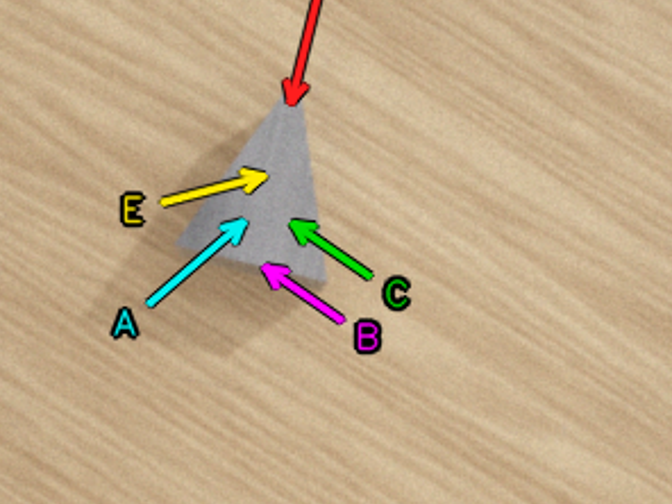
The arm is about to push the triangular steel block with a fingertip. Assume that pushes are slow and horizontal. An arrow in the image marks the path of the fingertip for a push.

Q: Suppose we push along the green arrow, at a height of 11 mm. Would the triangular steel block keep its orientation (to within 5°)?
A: No.
